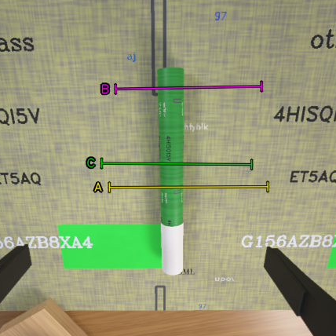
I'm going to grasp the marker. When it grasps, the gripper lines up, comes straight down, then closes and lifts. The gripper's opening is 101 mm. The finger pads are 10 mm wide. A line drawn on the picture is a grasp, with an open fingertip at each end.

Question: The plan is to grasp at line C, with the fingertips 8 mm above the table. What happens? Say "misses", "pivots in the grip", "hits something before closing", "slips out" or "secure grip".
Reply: secure grip
